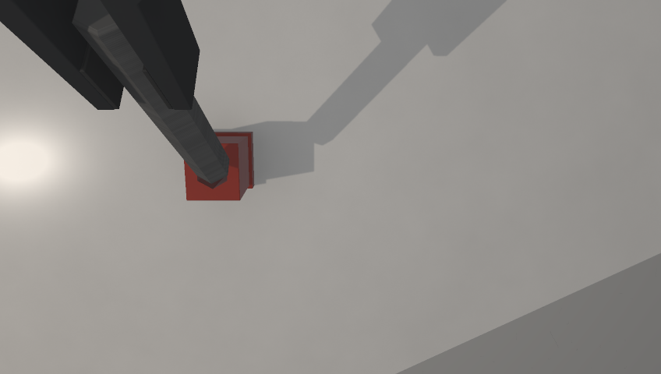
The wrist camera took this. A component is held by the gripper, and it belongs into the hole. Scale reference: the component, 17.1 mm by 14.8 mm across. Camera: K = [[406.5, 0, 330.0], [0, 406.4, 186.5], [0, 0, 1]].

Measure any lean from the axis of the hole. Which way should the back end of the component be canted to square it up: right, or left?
It should be canted right.
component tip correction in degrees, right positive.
-3
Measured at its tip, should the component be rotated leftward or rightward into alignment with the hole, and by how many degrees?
Leftward, 3°
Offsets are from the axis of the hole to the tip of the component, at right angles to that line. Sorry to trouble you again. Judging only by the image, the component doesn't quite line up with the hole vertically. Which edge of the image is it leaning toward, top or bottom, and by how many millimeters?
Top, 4 mm
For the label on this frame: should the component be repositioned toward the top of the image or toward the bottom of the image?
Bottom
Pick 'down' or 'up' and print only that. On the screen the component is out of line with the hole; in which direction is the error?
up
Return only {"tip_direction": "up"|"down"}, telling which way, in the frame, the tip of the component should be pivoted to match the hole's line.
{"tip_direction": "up"}
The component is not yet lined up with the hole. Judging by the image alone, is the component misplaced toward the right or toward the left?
Toward the right
